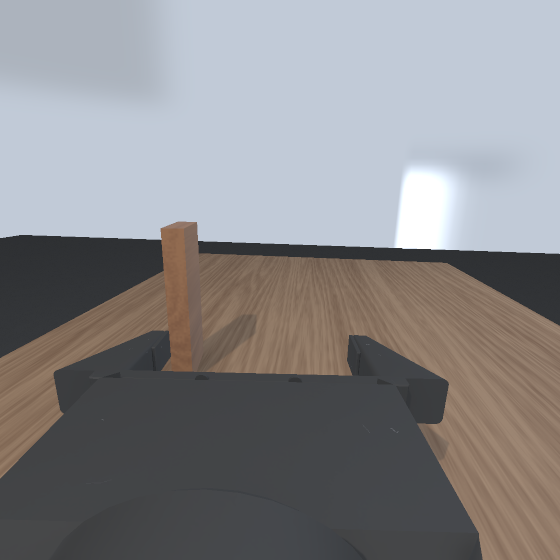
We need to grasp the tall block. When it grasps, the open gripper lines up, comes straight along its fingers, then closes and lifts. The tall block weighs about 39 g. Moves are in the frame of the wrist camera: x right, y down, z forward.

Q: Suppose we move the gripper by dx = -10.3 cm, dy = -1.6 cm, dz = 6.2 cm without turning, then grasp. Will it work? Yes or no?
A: No

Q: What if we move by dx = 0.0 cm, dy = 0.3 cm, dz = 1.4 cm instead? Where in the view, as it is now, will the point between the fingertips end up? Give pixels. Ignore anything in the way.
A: [260, 345]

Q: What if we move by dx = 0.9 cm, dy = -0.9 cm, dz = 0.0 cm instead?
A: [275, 328]

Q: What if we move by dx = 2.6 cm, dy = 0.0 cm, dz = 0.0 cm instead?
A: [309, 345]

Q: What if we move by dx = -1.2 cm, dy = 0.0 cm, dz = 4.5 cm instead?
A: [244, 331]
